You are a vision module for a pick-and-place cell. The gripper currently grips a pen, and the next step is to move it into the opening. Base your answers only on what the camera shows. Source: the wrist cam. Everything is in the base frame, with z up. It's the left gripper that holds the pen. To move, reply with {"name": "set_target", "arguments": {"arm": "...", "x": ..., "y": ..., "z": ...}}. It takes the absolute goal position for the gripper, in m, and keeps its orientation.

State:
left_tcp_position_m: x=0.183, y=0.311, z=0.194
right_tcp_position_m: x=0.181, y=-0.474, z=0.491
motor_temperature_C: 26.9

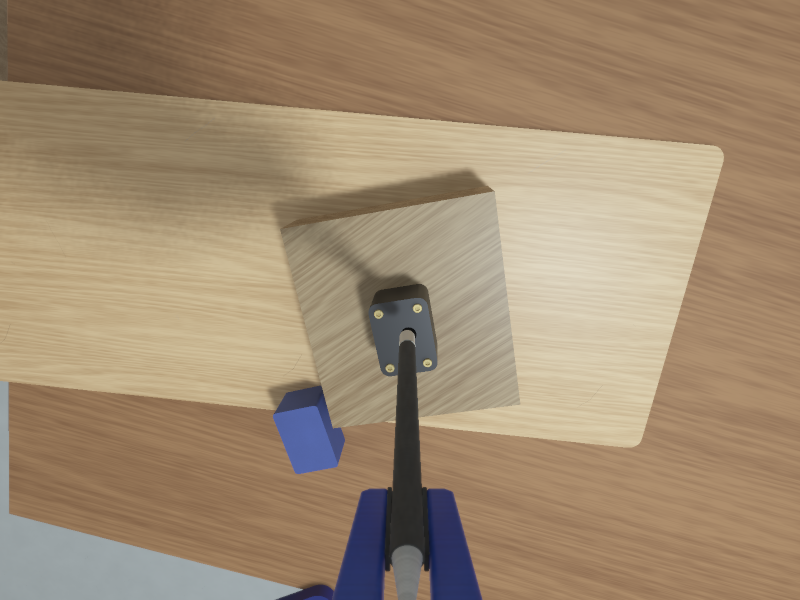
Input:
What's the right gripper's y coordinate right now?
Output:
-0.474
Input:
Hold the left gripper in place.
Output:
{"name": "set_target", "arguments": {"arm": "left", "x": 0.183, "y": 0.311, "z": 0.194}}
